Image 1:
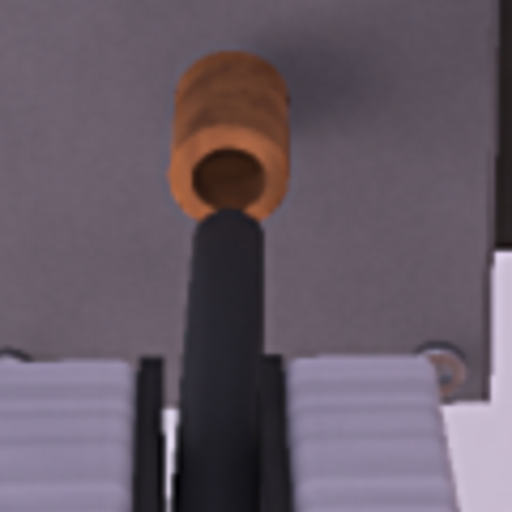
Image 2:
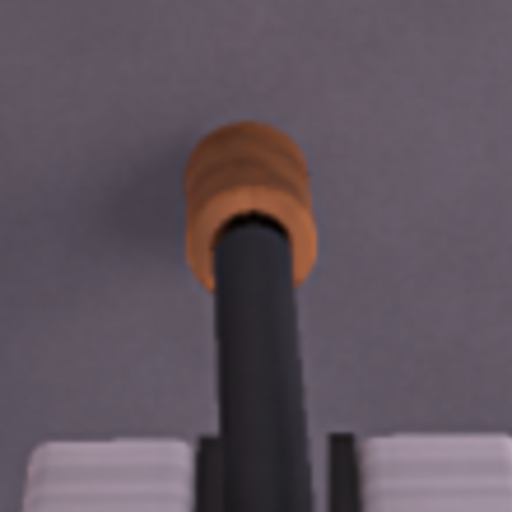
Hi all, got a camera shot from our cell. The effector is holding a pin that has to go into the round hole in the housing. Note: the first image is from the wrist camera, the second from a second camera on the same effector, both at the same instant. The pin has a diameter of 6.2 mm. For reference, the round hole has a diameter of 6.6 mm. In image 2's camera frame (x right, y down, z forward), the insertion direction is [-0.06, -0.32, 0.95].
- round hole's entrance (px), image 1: (229, 179)
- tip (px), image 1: (228, 241)
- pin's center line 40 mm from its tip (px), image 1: (215, 487)
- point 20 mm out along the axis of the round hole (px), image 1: (223, 313)
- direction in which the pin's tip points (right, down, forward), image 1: [0.01, -0.29, 0.96]
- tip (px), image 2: (252, 260)
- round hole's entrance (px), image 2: (251, 248)
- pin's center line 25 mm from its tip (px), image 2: (265, 464)
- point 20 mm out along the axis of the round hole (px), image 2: (260, 365)
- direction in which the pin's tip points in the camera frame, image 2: [-0.06, -0.46, 0.89]
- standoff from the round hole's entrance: 6.6 mm
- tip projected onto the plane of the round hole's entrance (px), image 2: (249, 225)
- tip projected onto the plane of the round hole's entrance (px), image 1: (230, 199)

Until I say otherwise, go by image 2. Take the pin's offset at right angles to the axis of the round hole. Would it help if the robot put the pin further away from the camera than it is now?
Yes

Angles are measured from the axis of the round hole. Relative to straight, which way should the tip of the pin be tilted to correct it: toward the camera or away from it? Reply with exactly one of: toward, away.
away

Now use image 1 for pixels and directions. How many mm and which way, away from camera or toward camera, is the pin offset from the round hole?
2.0 mm away from the camera.

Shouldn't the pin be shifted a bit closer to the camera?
Yes
